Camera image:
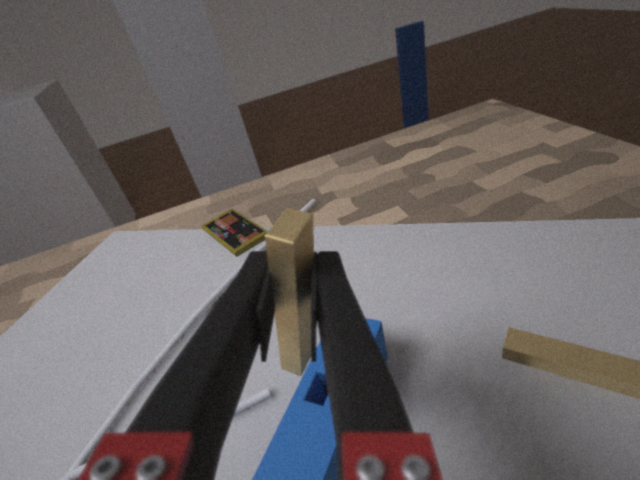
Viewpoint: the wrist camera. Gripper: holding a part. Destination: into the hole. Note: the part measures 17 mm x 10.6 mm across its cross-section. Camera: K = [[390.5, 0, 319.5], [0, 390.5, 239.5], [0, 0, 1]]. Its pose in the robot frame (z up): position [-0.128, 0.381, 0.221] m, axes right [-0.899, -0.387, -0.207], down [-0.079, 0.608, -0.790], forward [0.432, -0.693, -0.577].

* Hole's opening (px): (319, 387)
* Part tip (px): (298, 358)
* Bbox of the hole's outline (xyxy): [303, 371, 335, 405]
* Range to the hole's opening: 22.6 cm
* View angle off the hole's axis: 35.0 deg

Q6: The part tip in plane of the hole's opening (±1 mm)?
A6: No
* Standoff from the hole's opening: 30.4 mm
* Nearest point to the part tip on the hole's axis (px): (307, 352)
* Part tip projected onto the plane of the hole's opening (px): (312, 393)

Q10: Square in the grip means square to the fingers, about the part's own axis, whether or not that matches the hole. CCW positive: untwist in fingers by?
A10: +22.1°

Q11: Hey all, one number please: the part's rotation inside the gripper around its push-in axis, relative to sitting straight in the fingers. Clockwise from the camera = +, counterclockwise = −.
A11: 22.1°

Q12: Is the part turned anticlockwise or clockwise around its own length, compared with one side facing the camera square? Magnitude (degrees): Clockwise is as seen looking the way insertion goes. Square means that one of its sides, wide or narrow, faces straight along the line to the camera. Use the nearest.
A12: 27.8 deg clockwise

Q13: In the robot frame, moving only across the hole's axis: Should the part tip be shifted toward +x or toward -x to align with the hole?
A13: -x

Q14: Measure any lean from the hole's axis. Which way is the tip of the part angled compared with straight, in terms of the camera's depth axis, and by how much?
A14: Away from the camera, 9.2°

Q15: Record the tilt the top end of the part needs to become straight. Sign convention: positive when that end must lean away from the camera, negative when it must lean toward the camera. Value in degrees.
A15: 9.2°

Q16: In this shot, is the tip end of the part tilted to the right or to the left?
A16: It's tilted to the left.

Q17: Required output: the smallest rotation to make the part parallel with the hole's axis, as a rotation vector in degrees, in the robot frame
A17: [0, 13, 0]

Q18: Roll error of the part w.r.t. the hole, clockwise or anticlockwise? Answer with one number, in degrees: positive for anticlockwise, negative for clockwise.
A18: 0.6

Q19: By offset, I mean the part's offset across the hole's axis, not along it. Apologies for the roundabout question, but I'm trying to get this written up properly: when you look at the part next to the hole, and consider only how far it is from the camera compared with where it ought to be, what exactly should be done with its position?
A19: Move it farther from the camera

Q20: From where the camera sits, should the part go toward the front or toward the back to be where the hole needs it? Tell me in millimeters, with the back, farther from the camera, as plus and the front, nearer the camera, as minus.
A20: +1.4 mm

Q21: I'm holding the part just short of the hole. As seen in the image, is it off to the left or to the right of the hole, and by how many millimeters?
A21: To the left, 4.8 mm
